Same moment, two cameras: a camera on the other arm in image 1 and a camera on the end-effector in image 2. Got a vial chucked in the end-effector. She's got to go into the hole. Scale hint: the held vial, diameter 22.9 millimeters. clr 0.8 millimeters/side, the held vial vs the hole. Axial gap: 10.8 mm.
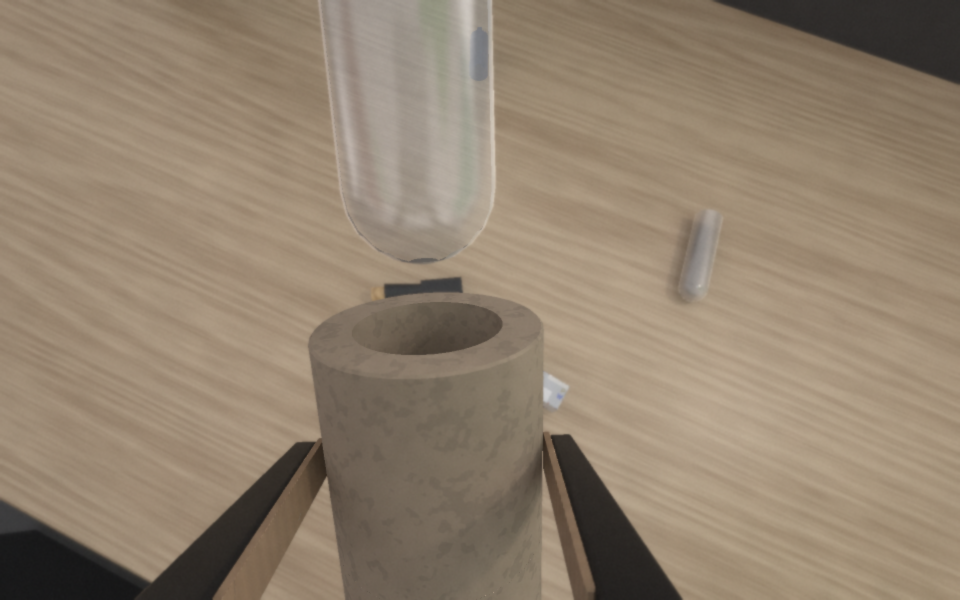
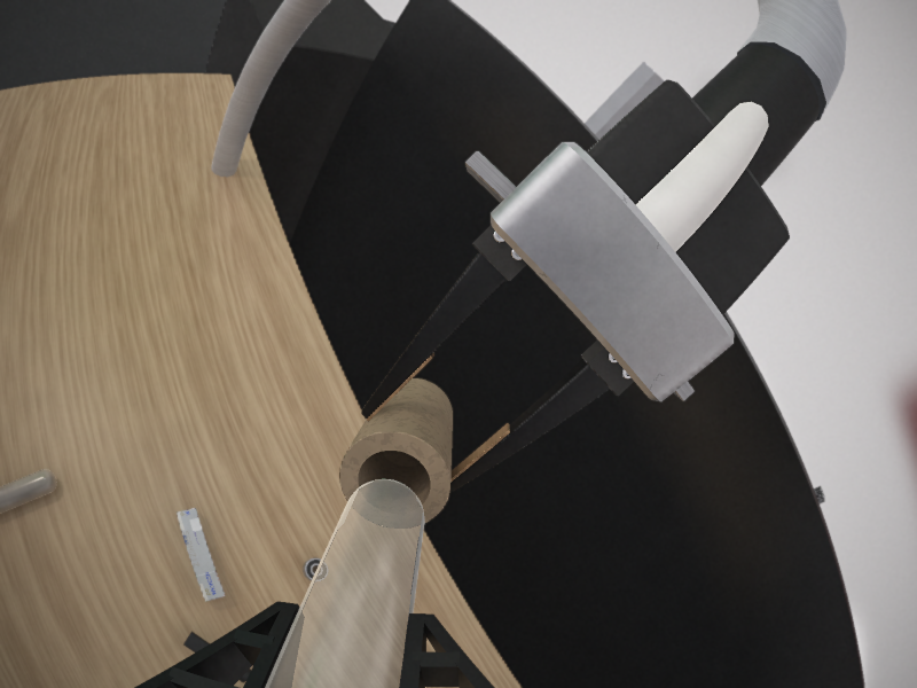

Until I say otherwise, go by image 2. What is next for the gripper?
It's lined up and straight, so slide it straight in.

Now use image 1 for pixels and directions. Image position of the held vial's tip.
(423, 261)

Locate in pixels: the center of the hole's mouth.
(428, 324)

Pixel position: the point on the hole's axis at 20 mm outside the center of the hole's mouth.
(420, 201)

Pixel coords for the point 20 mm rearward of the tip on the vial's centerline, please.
(414, 125)

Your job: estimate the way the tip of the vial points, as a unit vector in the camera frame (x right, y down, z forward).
[0.03, 0.95, 0.30]

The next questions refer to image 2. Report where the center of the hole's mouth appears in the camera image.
(393, 483)

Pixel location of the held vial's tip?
(390, 498)

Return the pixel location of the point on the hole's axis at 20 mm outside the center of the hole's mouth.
(384, 515)

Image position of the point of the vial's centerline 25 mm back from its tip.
(376, 546)

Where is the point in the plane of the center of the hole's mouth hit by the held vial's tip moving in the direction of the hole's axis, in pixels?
(394, 482)

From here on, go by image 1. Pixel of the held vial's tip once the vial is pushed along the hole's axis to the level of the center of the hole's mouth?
(428, 325)

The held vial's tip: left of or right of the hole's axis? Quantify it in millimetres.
0.0 mm
